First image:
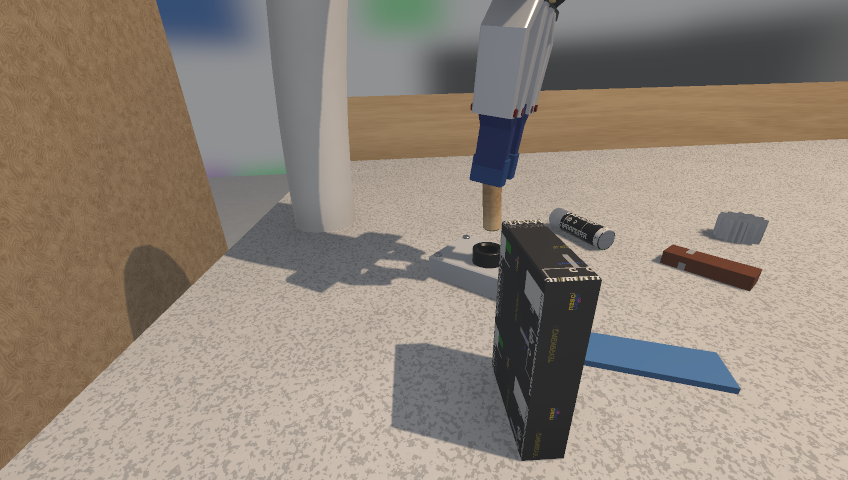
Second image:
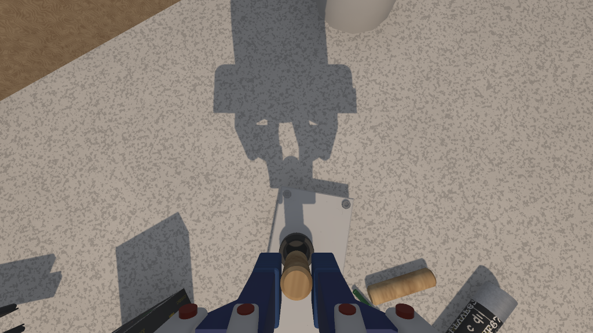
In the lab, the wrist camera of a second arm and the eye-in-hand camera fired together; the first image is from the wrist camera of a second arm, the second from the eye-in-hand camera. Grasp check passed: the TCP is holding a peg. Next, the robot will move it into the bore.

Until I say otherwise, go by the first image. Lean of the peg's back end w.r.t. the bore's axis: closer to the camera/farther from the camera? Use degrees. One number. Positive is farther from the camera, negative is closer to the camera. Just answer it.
1.0
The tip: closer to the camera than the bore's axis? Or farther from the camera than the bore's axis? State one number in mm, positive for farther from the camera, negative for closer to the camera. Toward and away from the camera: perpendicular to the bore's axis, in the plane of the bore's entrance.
-1
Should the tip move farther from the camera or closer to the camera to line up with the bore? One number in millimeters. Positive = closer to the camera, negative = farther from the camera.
-1
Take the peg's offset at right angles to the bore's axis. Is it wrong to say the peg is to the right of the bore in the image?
No
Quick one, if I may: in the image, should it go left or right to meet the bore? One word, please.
left
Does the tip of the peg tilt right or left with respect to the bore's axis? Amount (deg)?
2.8 degrees right
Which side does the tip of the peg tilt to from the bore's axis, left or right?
Right
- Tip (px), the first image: (492, 229)
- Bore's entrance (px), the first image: (488, 247)
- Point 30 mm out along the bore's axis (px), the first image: (490, 211)
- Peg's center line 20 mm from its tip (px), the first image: (492, 203)
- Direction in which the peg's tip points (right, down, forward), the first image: [0.07, 0.92, 0.38]
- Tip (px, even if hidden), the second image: (296, 261)
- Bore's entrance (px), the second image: (296, 252)
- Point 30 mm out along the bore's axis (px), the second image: (296, 263)
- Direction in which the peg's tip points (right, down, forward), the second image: [0.00, 0.20, 0.98]
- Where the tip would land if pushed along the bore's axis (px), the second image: (296, 256)
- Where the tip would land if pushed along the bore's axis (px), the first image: (490, 248)
